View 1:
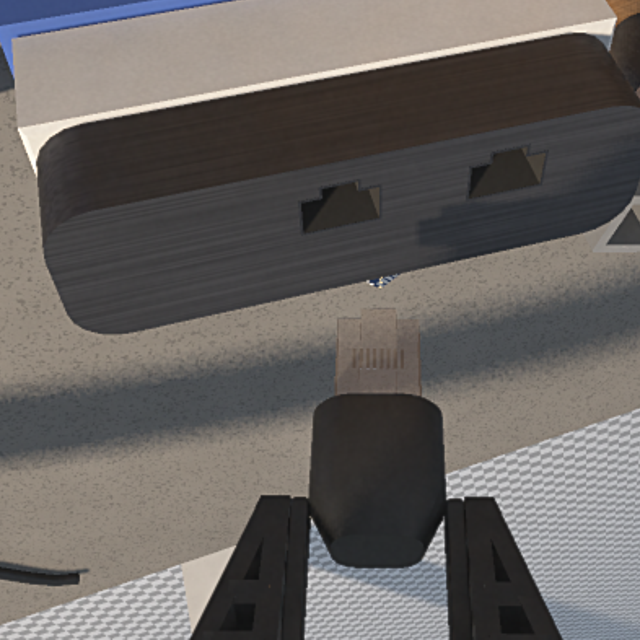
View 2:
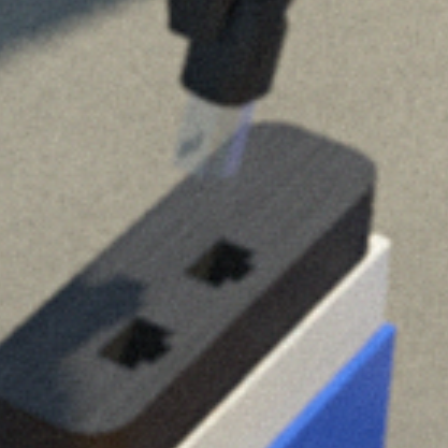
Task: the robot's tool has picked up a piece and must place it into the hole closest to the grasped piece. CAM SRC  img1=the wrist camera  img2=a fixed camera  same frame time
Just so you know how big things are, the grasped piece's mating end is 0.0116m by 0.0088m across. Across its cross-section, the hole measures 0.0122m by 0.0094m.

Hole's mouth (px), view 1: (340, 210)
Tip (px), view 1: (378, 332)
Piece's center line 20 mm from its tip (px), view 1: (377, 452)
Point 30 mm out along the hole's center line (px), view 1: (395, 371)
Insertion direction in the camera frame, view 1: [-0.26, -0.75, 0.61]
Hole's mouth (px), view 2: (219, 262)
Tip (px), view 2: (203, 164)
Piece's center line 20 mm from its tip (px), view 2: (231, 62)
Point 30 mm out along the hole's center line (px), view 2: (223, 127)
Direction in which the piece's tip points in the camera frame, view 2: [-0.22, 0.83, 0.51]
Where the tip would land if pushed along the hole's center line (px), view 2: (200, 256)
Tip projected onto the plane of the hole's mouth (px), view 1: (343, 226)

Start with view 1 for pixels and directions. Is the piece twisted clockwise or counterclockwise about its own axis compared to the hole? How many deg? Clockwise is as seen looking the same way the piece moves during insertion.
0.8° clockwise

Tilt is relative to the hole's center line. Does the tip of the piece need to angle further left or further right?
Further left

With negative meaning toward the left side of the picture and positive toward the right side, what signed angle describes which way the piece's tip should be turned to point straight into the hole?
-14.6°

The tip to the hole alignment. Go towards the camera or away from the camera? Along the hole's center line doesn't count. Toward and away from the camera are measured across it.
Towards

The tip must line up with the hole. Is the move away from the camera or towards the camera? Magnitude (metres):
0.0038 m towards

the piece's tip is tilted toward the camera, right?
no

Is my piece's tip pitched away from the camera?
Yes.

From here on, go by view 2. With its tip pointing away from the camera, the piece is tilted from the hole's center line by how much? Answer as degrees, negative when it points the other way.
-10.9

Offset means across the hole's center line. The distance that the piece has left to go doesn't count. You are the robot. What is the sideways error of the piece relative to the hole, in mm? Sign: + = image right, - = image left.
-3.4 mm
